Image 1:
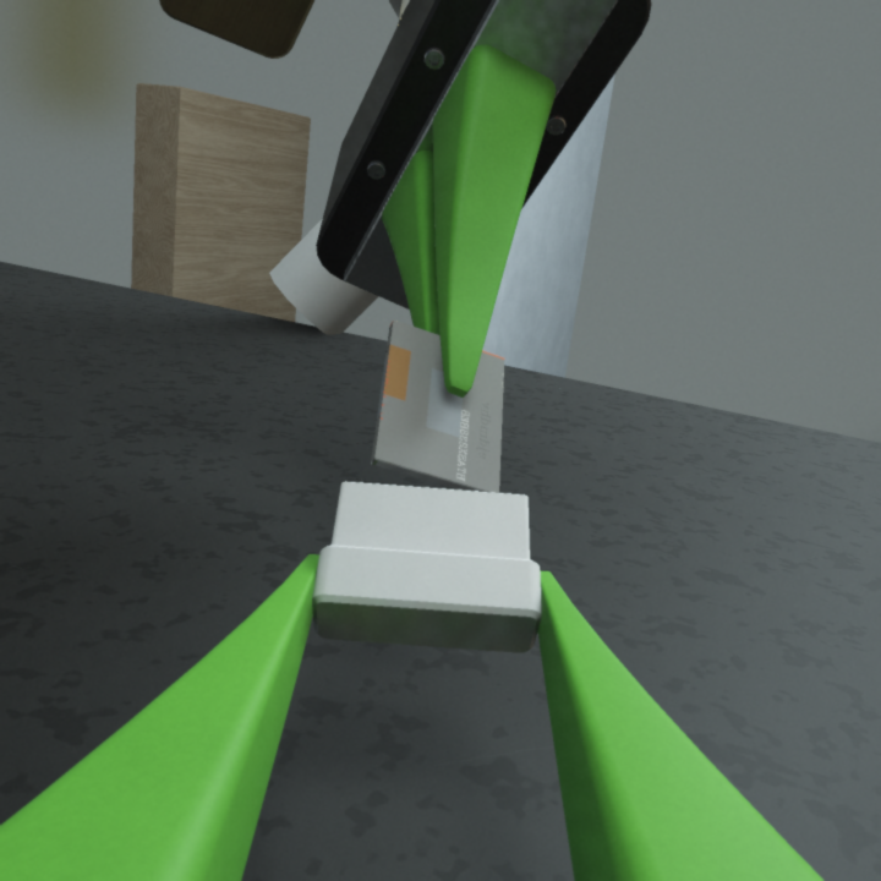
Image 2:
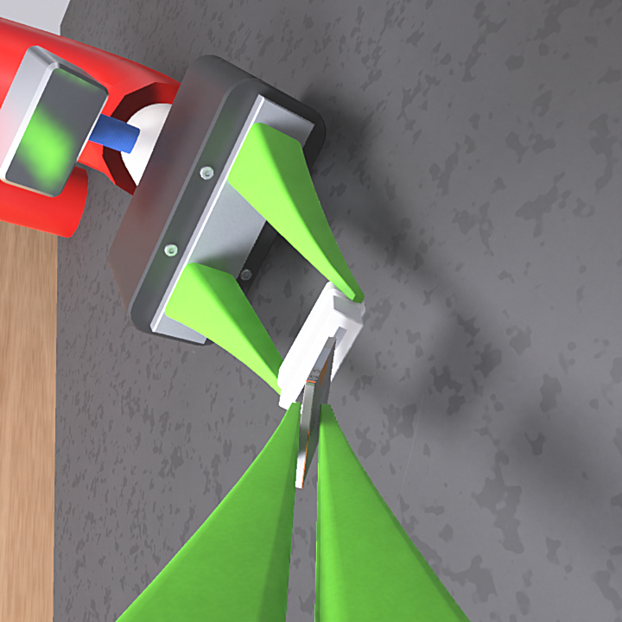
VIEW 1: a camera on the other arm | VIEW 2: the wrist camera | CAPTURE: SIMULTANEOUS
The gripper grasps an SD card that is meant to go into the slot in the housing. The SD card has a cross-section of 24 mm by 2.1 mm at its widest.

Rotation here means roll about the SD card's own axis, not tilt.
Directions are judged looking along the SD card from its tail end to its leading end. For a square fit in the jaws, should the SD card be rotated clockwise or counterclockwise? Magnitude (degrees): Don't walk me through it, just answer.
3 degrees counterclockwise
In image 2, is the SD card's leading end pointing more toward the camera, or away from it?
away
